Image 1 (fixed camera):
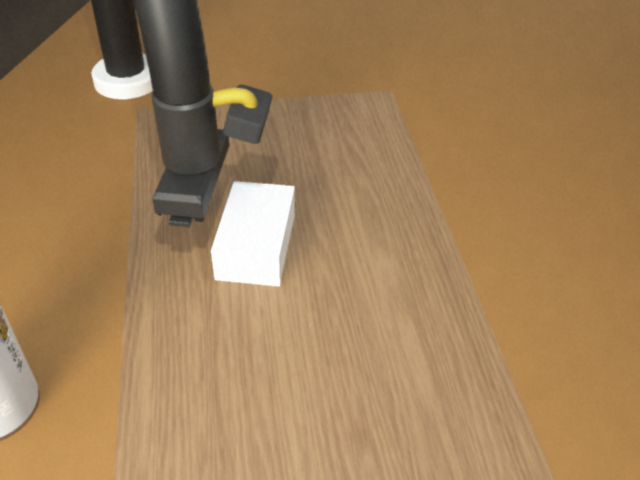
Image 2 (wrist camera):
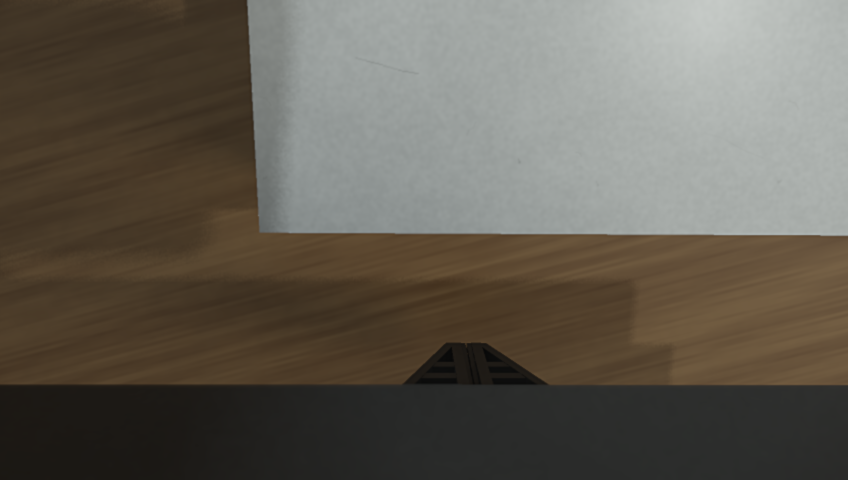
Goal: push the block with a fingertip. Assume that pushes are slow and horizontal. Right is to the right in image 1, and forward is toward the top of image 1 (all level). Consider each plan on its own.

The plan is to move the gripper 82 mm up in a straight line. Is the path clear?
Yes.

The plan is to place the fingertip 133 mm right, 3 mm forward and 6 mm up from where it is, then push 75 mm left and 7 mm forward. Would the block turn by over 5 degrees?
Yes.

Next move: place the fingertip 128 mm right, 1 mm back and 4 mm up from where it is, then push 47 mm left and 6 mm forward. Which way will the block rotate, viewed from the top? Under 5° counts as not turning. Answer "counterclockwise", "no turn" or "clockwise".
counterclockwise

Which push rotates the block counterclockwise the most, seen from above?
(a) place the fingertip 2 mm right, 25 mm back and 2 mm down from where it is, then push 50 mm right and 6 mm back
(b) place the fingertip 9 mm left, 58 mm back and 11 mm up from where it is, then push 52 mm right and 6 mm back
(b)

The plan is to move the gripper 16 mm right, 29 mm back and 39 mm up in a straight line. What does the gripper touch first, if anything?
Nothing

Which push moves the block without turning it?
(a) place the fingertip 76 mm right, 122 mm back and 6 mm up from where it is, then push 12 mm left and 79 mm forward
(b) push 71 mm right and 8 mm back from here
(a)
